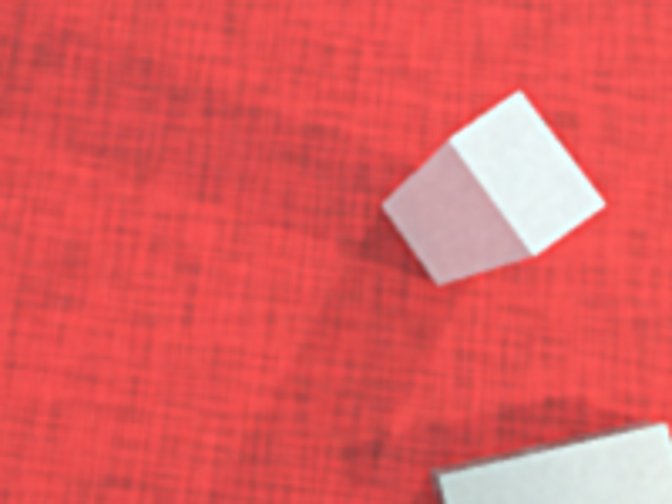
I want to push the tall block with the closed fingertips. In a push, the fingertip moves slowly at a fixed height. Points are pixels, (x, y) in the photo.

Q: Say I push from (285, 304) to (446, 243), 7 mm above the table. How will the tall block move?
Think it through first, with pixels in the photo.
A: In the photo, it goes mostly right.
The center of mass is at (471, 204). Projected to the push's height, it's at (438, 224).
The push's line passes below the center of mass.
Pushing right, below the center of mass, turns it counterclockwise.
Answer: It slides, and turns counterclockwise by about 40° (seen from above).
